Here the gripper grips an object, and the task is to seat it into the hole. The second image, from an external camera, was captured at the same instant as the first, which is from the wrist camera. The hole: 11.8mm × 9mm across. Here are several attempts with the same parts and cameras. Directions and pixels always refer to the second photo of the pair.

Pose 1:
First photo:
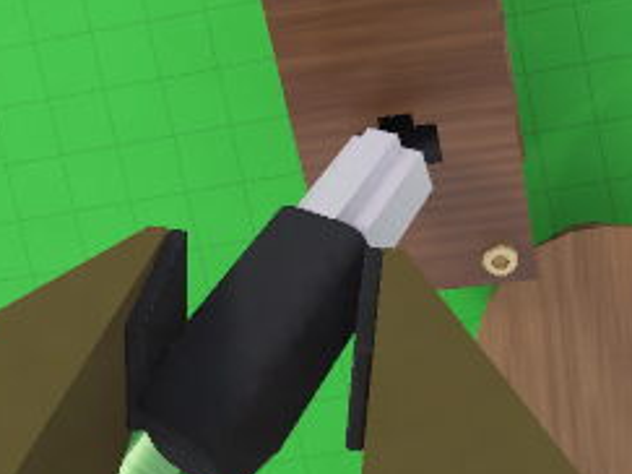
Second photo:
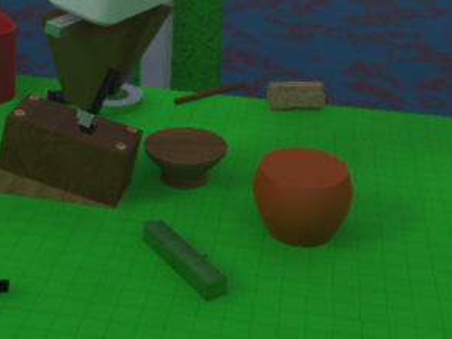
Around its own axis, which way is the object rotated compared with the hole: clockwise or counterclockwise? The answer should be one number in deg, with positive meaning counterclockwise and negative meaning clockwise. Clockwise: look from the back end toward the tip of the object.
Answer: 2
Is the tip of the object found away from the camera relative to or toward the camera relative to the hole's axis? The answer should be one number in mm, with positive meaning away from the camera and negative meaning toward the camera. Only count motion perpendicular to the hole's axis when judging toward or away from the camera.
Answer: 0
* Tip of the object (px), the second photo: (87, 117)
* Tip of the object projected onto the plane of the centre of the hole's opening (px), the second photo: (84, 127)

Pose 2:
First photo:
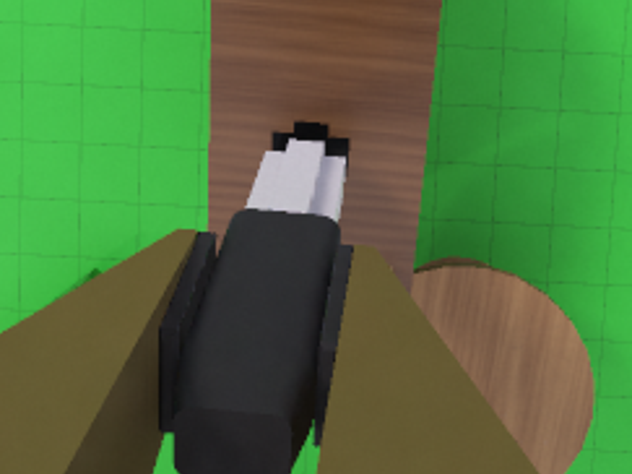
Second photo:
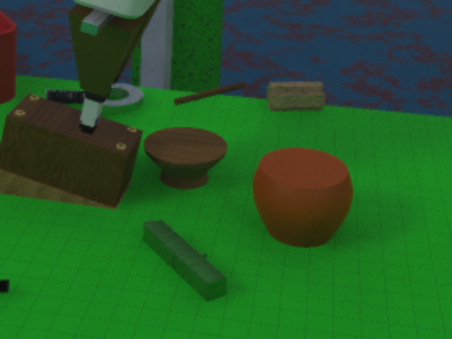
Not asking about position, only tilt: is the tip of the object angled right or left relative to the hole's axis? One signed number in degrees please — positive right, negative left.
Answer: 0
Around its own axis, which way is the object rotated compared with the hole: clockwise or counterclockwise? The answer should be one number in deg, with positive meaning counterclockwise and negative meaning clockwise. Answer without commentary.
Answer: 0
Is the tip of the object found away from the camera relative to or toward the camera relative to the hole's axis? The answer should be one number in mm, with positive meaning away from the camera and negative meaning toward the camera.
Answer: 0
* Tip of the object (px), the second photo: (90, 121)
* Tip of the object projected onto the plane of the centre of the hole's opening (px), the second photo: (88, 128)

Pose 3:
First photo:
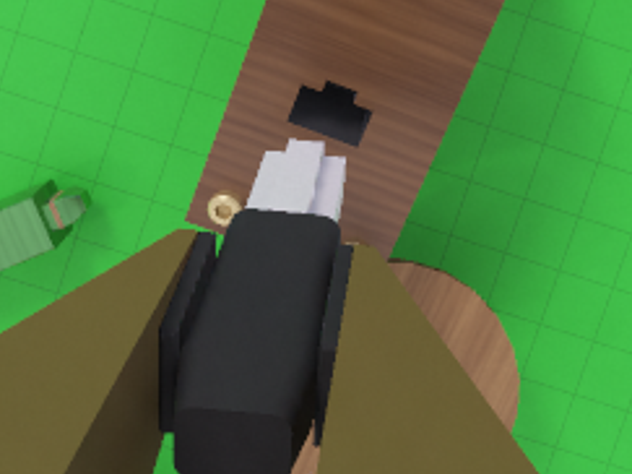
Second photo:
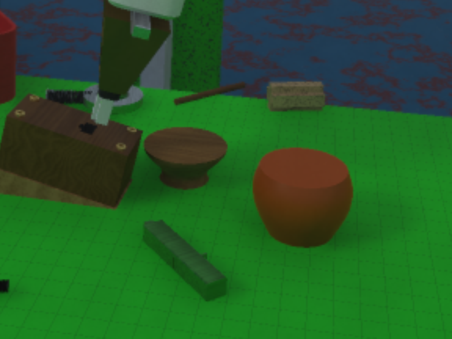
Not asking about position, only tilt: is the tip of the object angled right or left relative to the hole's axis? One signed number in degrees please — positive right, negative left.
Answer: -3
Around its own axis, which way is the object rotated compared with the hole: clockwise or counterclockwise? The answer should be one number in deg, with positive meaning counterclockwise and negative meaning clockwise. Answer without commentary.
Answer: 16
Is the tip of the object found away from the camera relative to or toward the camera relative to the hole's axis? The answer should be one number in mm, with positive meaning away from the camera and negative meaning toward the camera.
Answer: -2
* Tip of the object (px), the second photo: (101, 119)
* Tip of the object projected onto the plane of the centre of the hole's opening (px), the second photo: (97, 132)

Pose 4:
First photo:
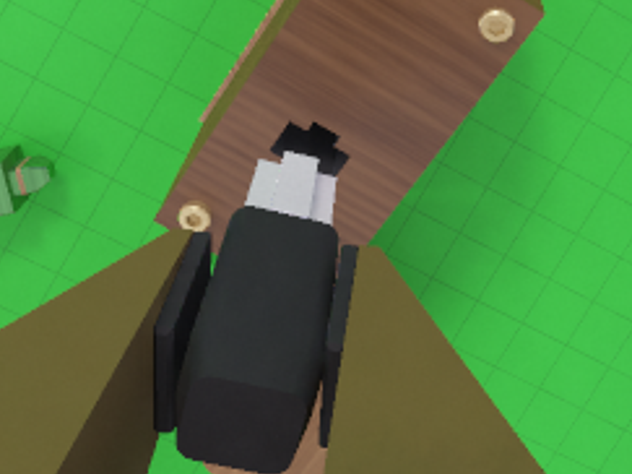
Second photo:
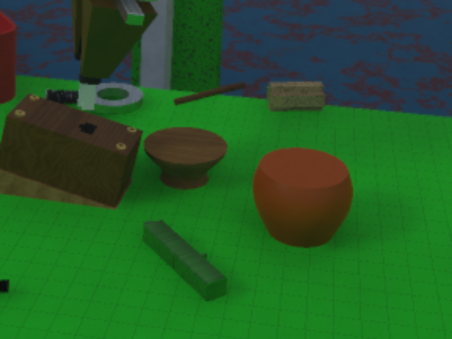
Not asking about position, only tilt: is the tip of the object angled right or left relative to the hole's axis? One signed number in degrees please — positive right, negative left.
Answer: 8
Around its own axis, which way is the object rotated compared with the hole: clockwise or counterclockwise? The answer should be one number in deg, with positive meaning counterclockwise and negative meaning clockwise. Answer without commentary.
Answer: 17
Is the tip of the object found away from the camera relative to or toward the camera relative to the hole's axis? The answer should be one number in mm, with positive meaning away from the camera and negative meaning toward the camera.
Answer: -2
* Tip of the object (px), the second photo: (87, 105)
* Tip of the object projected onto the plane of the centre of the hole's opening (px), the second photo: (82, 128)
